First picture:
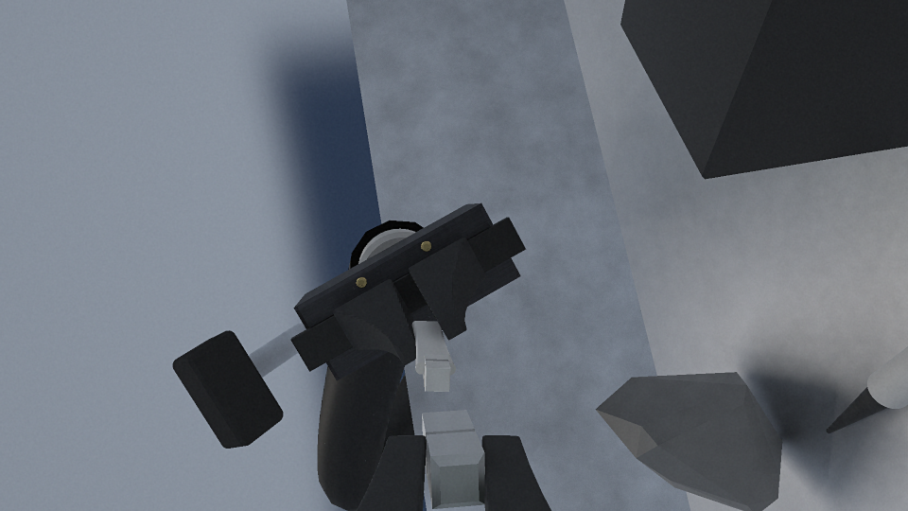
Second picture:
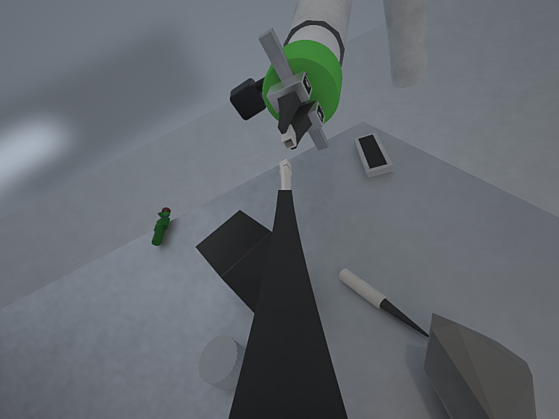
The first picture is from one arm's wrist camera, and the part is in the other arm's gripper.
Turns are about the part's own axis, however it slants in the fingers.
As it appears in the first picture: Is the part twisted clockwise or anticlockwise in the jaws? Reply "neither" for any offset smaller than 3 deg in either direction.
Clockwise
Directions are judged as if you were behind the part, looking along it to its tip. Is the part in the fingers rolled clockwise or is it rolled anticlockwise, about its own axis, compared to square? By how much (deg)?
31.7 deg anticlockwise
